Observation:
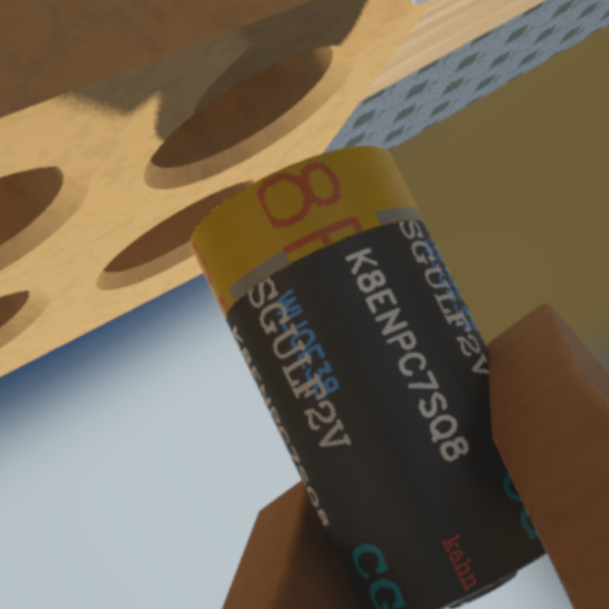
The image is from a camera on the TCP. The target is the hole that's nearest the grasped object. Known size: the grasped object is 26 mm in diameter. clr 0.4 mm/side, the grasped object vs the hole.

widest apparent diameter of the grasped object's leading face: 218 px
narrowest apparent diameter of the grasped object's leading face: 62 px
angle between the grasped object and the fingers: 61.9 degrees
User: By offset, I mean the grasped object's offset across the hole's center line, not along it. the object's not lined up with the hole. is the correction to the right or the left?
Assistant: to the right
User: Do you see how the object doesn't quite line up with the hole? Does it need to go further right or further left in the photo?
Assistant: It needs to go further right.
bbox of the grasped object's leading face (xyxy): [189, 143, 388, 251]
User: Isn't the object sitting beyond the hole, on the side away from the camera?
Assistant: No
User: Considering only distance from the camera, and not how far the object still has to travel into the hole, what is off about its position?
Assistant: It is too close to the camera
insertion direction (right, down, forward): [-0.55, -0.83, 0.03]
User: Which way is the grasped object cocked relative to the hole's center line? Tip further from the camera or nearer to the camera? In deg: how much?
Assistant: 4.7 degrees further
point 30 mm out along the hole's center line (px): (383, 318)
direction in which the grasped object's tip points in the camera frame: [-0.45, -0.88, 0.13]
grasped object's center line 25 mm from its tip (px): (382, 385)
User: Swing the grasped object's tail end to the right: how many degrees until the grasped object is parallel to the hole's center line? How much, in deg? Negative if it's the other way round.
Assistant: 7.1
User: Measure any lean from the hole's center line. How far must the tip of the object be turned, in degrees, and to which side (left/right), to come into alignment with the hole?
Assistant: 7.1 degrees, left
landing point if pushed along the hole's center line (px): (234, 113)
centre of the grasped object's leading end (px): (291, 199)
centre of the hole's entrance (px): (252, 120)
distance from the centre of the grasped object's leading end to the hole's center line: 6.7 mm
